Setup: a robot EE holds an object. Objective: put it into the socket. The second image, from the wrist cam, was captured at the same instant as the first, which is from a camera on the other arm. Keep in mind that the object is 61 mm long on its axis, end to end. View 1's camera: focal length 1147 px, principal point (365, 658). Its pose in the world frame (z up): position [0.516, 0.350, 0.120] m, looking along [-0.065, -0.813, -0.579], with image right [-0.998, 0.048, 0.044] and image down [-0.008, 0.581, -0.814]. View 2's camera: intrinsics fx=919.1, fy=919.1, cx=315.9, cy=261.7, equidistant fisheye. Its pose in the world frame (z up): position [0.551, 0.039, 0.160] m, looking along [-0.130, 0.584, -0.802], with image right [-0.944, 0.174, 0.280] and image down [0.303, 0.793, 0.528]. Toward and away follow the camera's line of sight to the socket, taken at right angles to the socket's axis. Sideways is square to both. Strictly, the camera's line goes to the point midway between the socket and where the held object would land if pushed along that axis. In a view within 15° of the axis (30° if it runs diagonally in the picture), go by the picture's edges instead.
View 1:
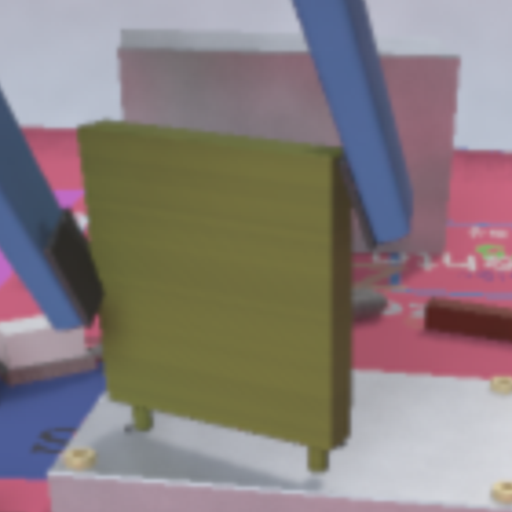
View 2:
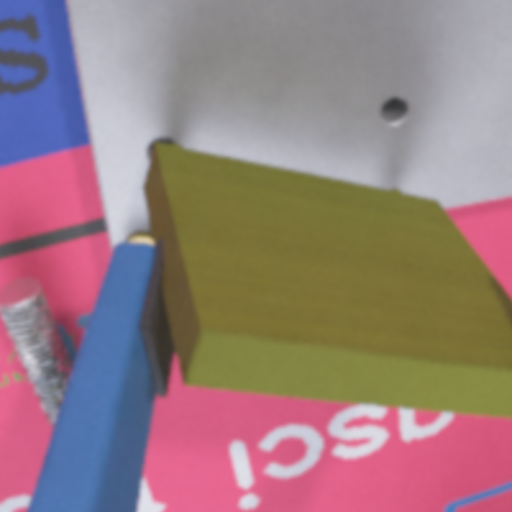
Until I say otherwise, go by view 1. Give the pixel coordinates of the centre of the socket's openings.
(233, 435)
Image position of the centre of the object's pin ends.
(228, 449)
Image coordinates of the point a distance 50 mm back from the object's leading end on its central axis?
(214, 202)
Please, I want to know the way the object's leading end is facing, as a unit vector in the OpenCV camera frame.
[-0.02, 0.83, 0.56]
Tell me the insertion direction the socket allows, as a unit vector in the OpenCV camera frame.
[-0.04, 0.81, 0.58]
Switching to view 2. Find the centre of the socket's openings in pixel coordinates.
(281, 129)
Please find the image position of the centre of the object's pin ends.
(287, 175)
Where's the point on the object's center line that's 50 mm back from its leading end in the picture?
(367, 332)
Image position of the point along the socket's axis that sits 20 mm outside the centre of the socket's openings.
(311, 179)
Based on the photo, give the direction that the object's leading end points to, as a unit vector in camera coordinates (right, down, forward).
[-0.25, -0.52, 0.82]
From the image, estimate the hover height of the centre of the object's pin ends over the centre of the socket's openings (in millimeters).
0.9 mm
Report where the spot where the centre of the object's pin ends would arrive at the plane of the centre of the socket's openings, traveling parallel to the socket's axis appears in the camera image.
(286, 173)
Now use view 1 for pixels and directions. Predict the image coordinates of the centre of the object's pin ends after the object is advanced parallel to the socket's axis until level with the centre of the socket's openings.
(228, 453)
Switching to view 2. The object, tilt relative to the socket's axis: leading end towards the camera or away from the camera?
away
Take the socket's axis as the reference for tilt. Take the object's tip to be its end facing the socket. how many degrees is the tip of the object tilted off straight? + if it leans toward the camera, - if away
-1.5°
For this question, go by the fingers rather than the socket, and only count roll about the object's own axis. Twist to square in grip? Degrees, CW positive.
-19.8°
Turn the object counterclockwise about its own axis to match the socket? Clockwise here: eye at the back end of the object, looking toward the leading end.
yes
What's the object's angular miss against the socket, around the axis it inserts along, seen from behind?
22.5 degrees clockwise
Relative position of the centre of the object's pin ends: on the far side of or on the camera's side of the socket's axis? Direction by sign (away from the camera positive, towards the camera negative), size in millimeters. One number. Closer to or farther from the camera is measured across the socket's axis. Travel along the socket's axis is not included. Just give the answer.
8.5
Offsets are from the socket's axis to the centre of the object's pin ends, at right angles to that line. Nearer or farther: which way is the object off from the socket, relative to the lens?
Farther
